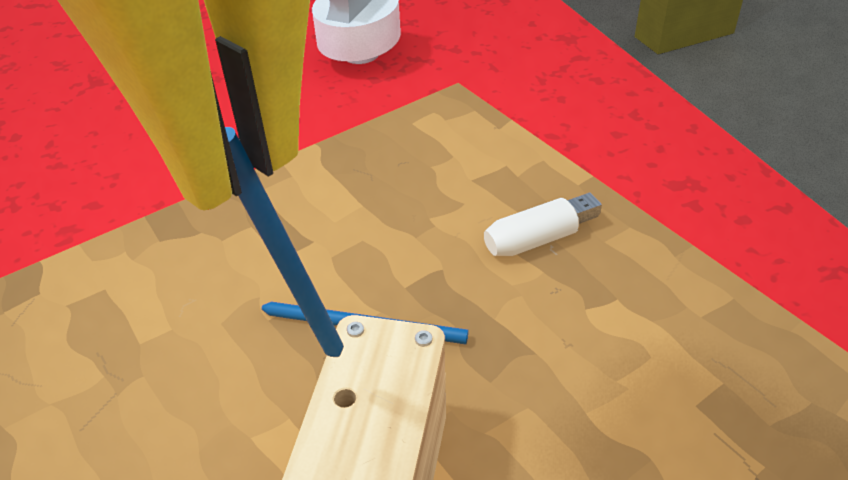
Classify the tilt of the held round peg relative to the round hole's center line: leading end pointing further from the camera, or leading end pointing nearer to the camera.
Further

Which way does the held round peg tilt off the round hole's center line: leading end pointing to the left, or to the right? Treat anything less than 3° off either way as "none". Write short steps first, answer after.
Leading end at (337, 354)
50 mm back along its center line: (265, 219)
If it were straight, that would be at (309, 199)
The difference has a component of 46.5 px to the left
At about 5.09 px/mm, that's 46.5 / 5.09 = 9.1 mm
Its rear end leans asin(9.1 / 50) = 10° that way, so its leading end points to the right
Answer: Right

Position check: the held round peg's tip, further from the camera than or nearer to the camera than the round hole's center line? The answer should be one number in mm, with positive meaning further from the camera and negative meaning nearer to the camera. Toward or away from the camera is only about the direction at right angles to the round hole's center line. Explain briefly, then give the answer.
Leading end at (337, 354), round hole at (345, 397)
Gap along the axis ≈ 14.7 mm
Pushed straight in, it lands at (343, 390)
Its miss has a component of 7.6 px further from the camera
Scale that way ≈ 3.19 px/mm
Offset = 7.6 / 3.19 = 2.4 mm
Answer: 2.4
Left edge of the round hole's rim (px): (334, 399)
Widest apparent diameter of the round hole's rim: 22 px
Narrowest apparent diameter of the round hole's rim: 18 px
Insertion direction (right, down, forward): [0.03, 0.73, 0.69]
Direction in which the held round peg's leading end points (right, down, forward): [0.20, 0.64, 0.74]
